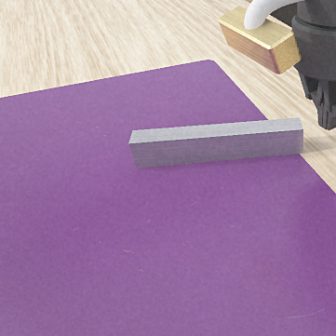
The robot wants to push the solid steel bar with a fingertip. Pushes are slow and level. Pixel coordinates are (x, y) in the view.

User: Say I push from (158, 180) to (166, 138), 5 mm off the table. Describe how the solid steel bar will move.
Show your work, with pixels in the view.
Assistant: In the view, it goes mostly up.
The center of mass is at (220, 142). Projected to the push's height, it's at (221, 150).
The push's line passes left of the center of mass.
Pushing up, left of the center of mass, turns it clockwise.
Answer: It slides, and turns clockwise by about 35° (seen from above).
